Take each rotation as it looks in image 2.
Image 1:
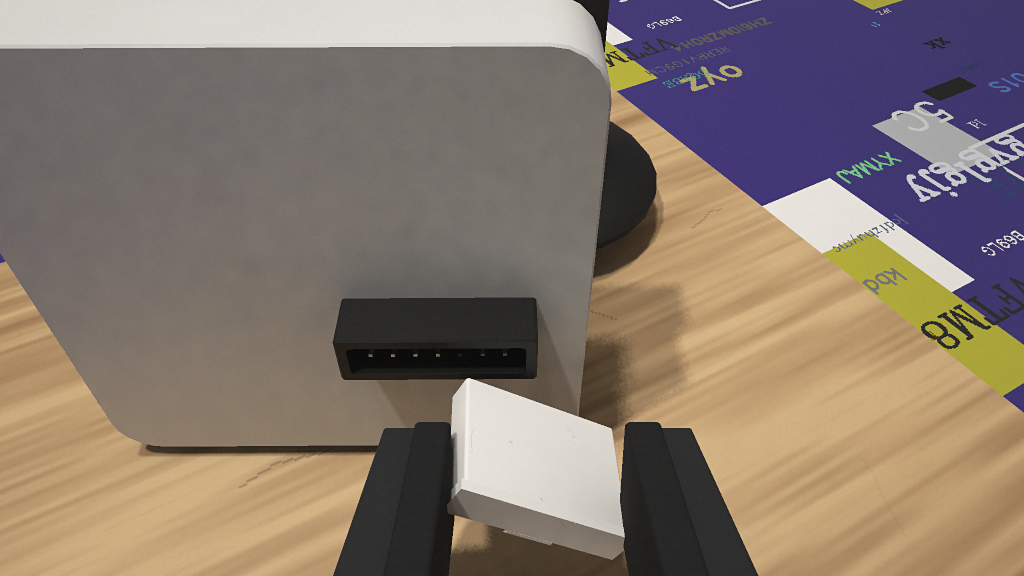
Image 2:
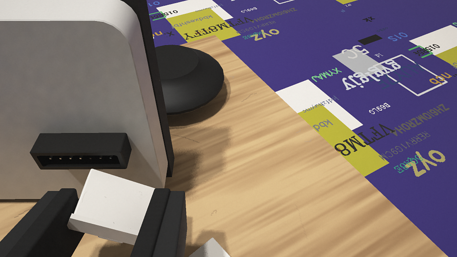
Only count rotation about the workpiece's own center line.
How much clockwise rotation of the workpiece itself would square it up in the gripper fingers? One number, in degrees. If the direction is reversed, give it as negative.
-29
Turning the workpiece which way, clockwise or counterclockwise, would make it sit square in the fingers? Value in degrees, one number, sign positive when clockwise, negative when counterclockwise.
-29
